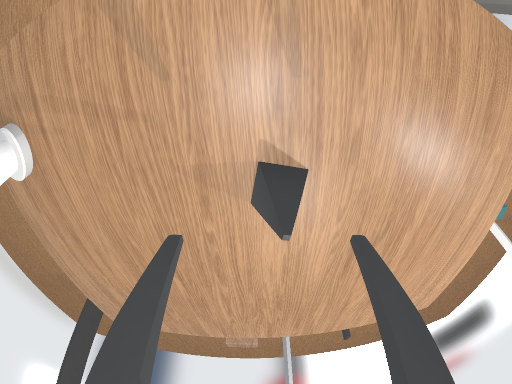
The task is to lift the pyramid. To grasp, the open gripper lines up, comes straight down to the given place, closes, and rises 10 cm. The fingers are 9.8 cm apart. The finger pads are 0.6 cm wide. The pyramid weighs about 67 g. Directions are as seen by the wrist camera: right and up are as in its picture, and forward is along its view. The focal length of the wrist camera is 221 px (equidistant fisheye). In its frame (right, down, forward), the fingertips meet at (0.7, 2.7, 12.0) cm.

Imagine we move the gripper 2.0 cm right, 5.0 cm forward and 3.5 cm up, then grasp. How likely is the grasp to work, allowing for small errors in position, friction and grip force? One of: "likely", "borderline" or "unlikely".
unlikely

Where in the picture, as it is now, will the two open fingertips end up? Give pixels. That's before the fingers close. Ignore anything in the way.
(227, 180) and (348, 182)

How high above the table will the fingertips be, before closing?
4.8 cm
